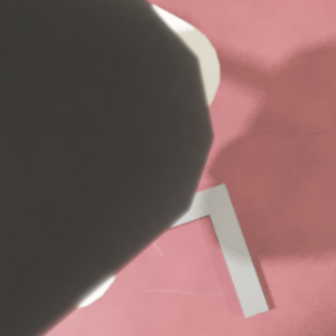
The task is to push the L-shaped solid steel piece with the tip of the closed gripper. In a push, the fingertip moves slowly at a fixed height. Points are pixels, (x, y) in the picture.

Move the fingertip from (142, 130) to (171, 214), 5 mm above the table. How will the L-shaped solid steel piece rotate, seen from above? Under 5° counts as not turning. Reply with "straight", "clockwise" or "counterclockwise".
counterclockwise
